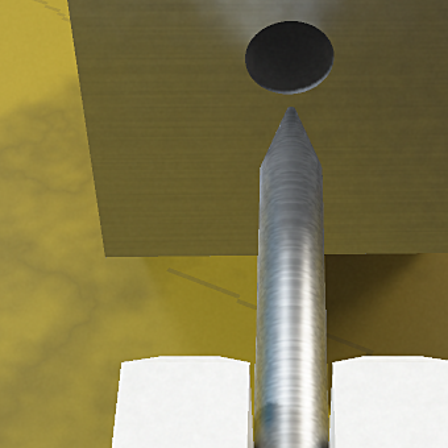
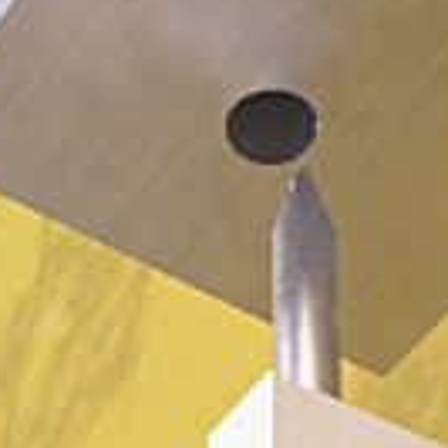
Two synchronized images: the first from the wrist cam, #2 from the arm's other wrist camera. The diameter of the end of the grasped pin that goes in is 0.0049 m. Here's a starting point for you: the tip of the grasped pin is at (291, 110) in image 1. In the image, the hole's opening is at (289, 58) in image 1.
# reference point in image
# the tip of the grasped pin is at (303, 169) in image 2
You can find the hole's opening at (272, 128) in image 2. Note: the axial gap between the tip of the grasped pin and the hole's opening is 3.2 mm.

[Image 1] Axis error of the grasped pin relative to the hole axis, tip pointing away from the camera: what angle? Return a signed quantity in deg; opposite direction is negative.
0

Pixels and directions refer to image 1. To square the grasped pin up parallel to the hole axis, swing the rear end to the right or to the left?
right

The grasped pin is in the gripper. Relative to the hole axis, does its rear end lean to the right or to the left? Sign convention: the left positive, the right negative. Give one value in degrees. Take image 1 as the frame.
3

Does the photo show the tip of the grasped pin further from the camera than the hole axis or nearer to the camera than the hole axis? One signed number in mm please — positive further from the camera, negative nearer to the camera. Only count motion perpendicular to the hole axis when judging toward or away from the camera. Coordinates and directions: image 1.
2.7

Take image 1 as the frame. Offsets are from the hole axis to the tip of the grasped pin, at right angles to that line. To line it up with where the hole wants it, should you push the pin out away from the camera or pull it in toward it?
Pull in
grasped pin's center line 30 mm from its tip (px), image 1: (291, 410)
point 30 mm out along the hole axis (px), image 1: (310, 348)
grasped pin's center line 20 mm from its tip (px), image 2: (306, 361)
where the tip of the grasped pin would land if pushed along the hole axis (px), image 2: (301, 143)
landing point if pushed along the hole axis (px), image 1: (289, 85)
